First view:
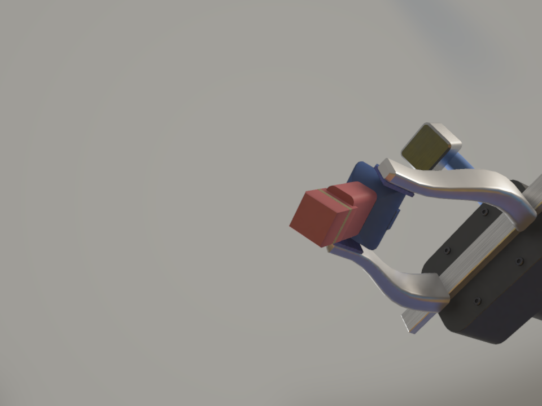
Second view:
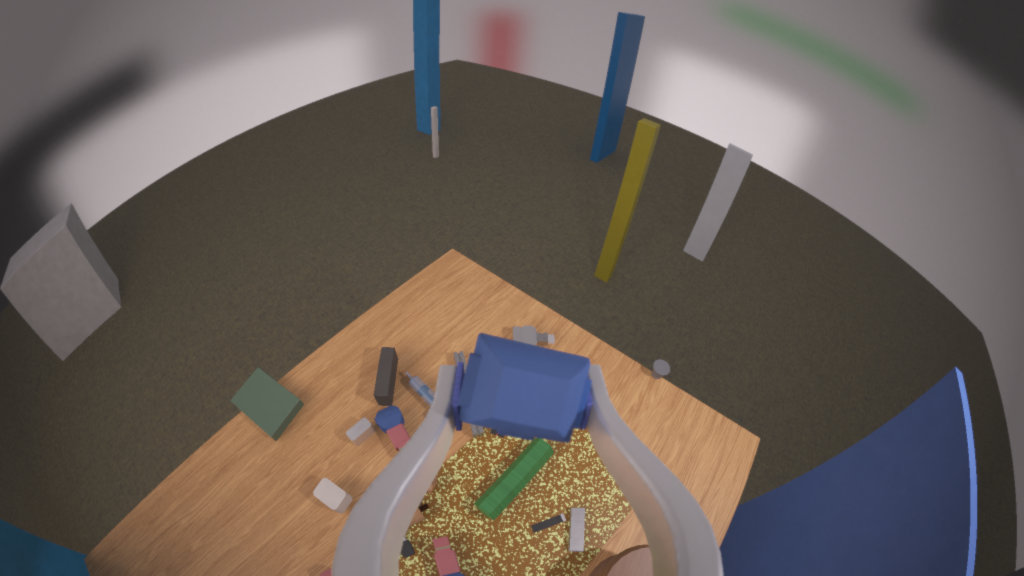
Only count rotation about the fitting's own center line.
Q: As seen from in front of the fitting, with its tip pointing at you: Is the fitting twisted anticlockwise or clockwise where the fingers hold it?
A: anticlockwise

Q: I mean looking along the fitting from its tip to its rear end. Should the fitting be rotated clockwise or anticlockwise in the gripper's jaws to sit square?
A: clockwise
